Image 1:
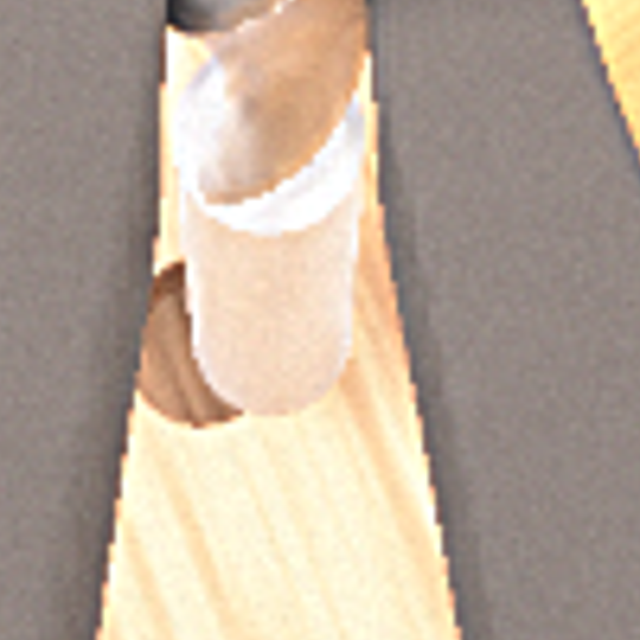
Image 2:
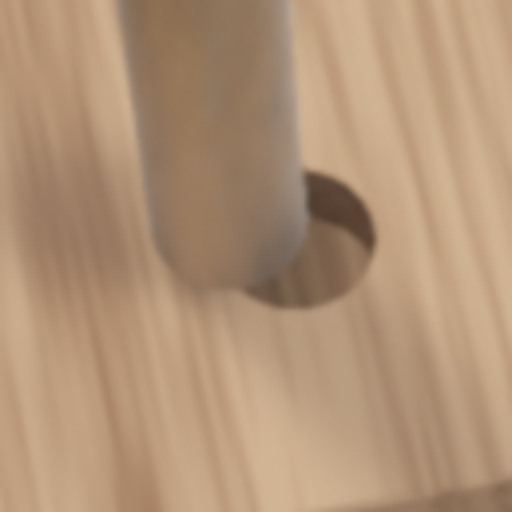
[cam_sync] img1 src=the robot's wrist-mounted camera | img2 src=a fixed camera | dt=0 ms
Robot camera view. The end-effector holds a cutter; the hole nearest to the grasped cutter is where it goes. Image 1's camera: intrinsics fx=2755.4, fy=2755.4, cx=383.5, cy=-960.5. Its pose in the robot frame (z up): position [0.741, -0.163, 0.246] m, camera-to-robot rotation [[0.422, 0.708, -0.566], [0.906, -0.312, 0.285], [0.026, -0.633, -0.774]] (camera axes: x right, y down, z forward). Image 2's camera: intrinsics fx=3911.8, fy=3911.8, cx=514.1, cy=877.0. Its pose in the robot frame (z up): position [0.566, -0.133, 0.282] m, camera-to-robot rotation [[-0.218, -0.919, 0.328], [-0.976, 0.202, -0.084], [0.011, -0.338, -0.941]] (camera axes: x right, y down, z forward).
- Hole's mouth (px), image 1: (203, 339)
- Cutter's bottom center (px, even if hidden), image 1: (272, 334)
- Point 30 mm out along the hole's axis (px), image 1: (190, 199)
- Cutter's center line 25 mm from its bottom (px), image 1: (270, 223)
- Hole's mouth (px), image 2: (296, 239)
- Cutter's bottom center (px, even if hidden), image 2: (229, 228)
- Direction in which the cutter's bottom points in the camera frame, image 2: [-0.01, 0.35, 0.94]
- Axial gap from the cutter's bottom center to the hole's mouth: 0 mm
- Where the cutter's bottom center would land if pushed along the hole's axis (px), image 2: (229, 229)
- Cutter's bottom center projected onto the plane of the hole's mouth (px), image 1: (272, 334)

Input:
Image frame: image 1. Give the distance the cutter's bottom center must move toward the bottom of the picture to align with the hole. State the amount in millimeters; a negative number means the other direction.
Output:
0

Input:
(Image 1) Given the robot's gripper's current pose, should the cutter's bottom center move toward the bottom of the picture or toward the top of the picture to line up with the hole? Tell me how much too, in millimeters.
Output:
0 mm

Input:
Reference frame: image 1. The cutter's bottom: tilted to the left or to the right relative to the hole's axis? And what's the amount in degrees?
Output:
0.1 degrees left
